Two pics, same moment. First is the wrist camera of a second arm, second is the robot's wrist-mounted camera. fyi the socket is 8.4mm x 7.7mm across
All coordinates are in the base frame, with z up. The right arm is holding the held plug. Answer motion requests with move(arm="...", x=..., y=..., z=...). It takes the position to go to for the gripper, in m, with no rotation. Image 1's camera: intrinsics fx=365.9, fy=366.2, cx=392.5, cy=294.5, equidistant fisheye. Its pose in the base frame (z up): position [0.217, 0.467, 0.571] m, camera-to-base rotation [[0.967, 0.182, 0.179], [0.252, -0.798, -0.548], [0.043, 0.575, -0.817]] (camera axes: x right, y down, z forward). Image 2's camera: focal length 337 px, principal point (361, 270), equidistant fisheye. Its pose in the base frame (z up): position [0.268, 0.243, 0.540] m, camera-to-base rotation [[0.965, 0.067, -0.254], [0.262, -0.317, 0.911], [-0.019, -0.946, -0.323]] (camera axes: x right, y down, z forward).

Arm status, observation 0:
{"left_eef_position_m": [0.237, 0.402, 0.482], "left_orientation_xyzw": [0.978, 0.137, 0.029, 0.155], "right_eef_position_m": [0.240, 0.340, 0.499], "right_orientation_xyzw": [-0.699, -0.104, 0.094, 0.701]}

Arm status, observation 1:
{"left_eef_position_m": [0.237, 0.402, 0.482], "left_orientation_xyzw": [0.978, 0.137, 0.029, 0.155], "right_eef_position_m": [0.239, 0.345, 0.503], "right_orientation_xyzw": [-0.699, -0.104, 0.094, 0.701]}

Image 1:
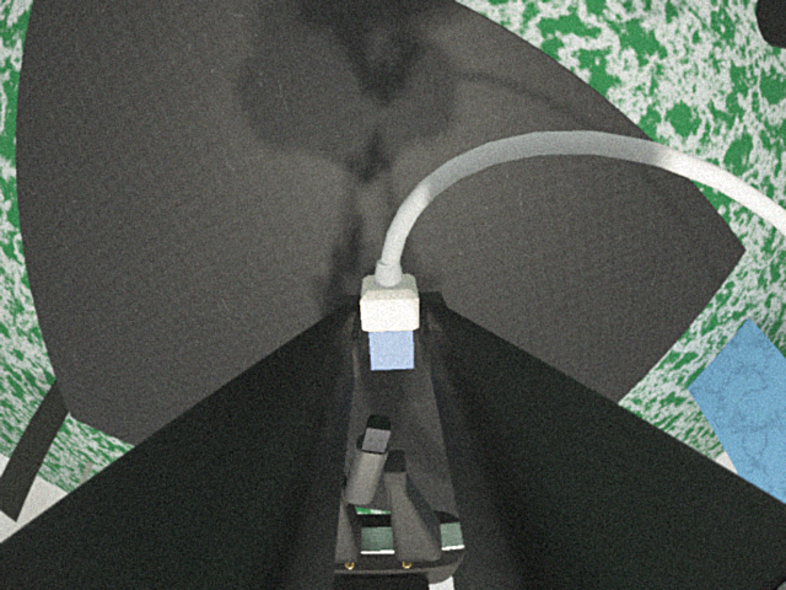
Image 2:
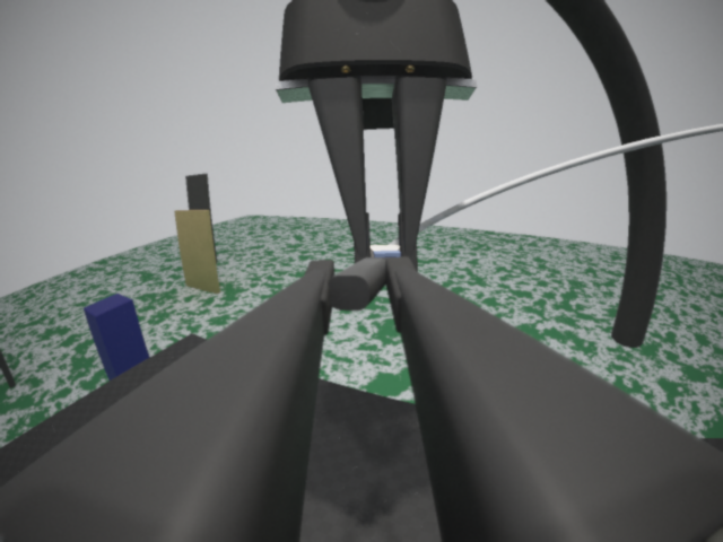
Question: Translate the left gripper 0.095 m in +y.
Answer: move(arm="left", x=0.237, y=0.497, z=0.482)
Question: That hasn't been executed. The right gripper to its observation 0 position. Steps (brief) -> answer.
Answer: Now at [0.239, 0.345, 0.503]
Move by [0.001, -0.005, -0.004]
x: 0.239 + 0.001 = 0.240
y: 0.345 - 0.005 = 0.340
z: 0.503 - 0.004 = 0.499
Final answer: move(arm="right", x=0.240, y=0.340, z=0.499)
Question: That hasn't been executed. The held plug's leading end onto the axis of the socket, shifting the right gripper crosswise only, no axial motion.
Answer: move(arm="right", x=0.244, y=0.346, z=0.500)
